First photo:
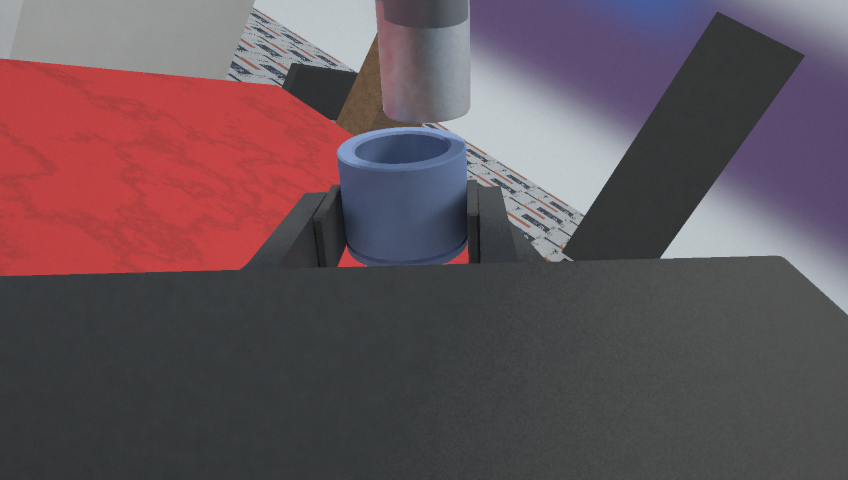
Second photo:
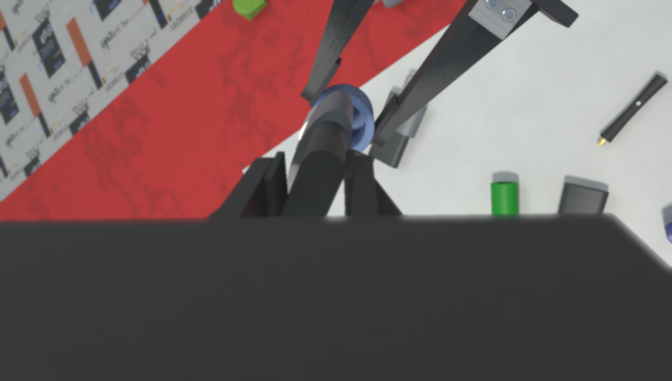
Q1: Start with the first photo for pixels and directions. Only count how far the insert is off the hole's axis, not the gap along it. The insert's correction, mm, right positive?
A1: -5.8 mm
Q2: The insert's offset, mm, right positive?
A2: 5.8 mm
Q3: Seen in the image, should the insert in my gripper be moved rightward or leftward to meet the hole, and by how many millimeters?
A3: Leftward, 5.8 mm
